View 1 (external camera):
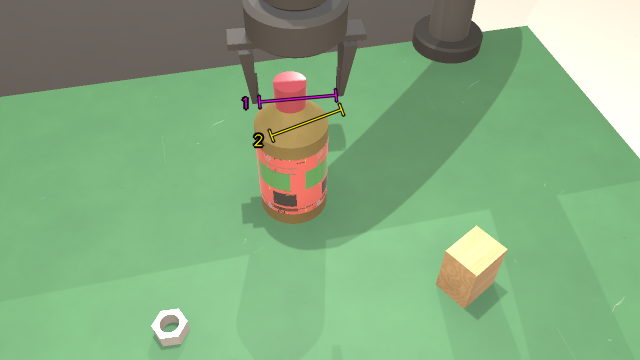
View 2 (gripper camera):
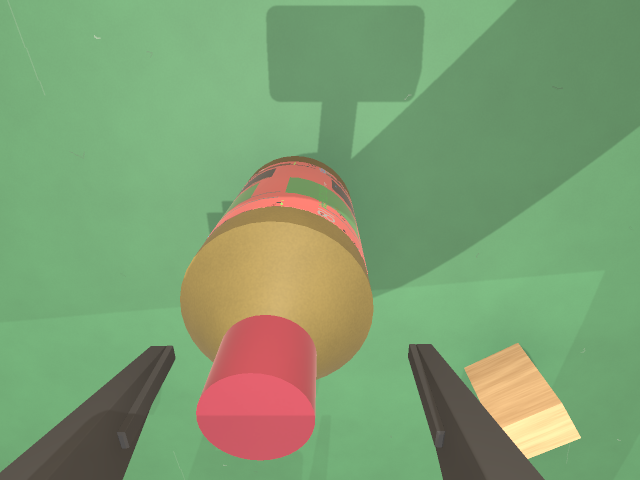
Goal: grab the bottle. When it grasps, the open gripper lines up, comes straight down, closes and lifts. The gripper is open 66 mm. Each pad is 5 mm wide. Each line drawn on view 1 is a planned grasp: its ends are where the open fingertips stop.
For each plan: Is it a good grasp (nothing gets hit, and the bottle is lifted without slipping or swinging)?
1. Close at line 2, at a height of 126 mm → No.
